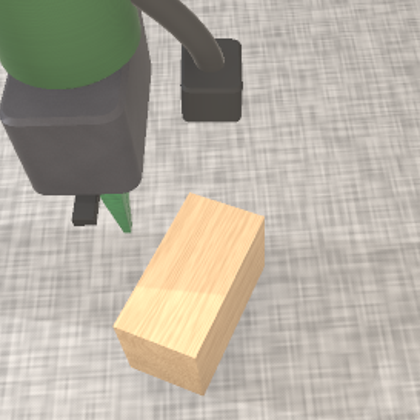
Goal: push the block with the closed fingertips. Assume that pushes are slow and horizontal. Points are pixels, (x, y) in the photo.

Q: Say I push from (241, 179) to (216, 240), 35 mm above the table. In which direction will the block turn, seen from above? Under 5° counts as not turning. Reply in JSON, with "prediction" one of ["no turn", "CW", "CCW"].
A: {"prediction": "no turn"}
